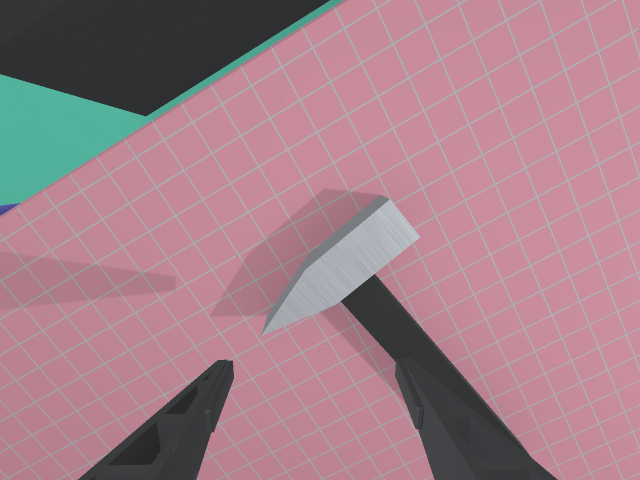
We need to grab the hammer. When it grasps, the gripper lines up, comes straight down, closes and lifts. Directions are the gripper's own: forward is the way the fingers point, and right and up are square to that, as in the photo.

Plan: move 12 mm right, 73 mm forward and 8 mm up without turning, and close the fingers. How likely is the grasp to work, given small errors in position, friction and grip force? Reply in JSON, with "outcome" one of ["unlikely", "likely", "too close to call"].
{"outcome": "too close to call"}

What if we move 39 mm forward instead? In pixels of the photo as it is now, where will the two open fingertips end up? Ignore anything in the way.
(252, 320) and (376, 319)

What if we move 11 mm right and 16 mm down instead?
(264, 404) and (420, 402)
